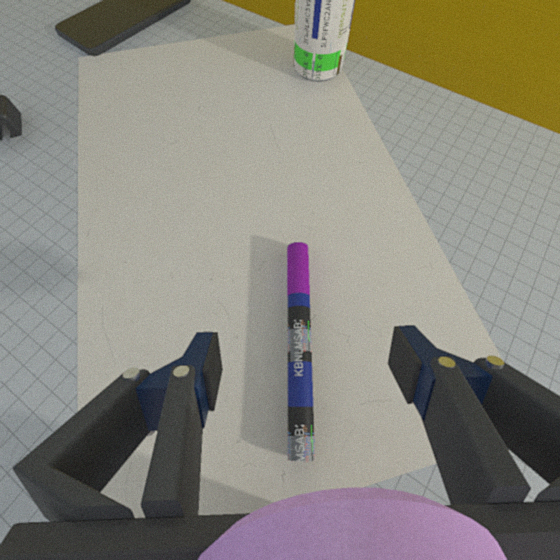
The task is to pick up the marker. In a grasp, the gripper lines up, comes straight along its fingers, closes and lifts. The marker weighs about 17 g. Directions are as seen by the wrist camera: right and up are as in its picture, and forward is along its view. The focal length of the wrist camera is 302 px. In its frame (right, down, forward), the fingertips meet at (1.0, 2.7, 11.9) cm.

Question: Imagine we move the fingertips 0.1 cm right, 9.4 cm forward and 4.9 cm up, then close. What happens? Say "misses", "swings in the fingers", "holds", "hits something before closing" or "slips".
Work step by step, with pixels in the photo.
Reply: Open fingertips: (247, 249) and (342, 246)
Their height above the table: 2.2 cm
Way in: clear.
The fingers overlap it by 0.2 cm from their tips.
They meet a corner or a slope.
That's too steep for friction to hold.
Answer: slips

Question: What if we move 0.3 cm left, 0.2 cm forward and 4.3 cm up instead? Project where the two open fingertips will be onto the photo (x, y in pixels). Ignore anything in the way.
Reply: (214, 241) and (381, 236)

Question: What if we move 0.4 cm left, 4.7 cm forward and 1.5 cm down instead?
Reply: (230, 358) and (352, 354)

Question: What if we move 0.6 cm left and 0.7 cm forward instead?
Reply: (208, 347) and (369, 341)

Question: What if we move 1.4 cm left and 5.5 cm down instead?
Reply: (185, 490) and (355, 483)

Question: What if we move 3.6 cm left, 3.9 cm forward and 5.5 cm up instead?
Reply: (165, 227) and (293, 223)

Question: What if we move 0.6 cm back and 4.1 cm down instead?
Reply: (217, 463) and (395, 456)
